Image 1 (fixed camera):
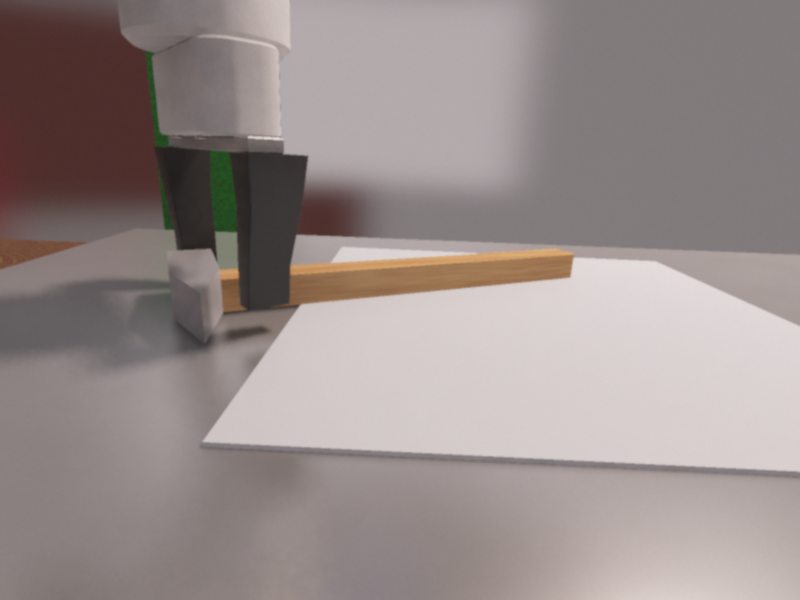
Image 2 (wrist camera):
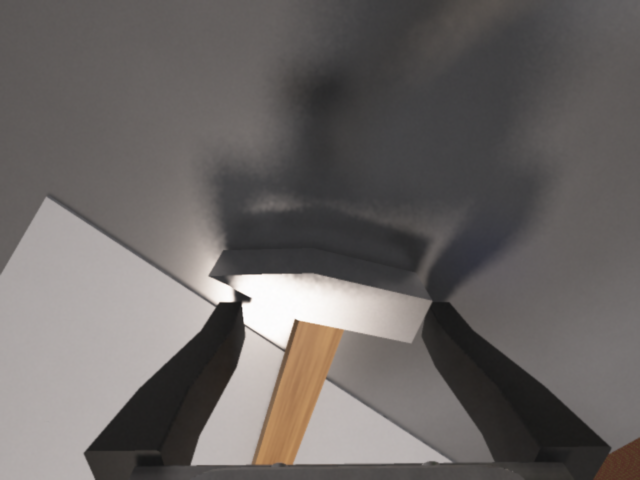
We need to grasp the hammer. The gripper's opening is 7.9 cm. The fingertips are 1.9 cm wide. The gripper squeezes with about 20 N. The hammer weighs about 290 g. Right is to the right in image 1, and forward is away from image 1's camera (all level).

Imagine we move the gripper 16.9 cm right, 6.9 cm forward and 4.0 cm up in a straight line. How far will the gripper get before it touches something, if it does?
All the way
